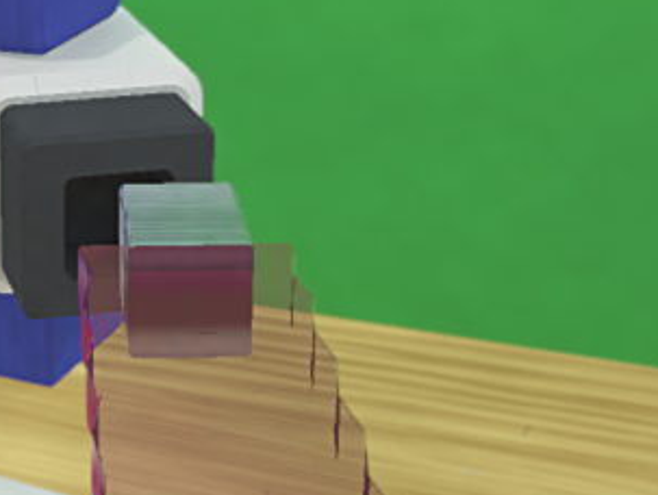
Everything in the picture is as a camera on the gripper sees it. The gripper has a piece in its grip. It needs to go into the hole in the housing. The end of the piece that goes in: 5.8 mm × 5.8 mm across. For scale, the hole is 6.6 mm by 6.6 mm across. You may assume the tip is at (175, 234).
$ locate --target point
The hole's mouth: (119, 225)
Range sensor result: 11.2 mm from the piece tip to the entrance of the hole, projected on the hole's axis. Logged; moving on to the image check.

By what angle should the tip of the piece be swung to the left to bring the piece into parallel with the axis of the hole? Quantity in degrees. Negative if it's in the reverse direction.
12.0
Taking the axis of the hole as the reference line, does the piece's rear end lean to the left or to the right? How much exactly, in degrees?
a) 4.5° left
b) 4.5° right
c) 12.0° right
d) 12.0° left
d
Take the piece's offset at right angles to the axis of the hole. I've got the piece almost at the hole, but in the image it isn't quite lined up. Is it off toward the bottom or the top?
top
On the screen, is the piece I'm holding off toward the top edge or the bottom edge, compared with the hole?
top
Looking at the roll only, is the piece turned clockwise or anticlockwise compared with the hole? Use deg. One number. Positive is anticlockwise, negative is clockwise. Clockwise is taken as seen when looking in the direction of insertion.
0.4
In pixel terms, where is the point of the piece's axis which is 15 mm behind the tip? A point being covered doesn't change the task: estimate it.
(202, 360)
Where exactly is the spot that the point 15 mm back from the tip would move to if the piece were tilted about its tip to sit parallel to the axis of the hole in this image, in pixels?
(275, 362)
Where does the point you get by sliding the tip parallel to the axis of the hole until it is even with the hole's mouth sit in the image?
(119, 162)
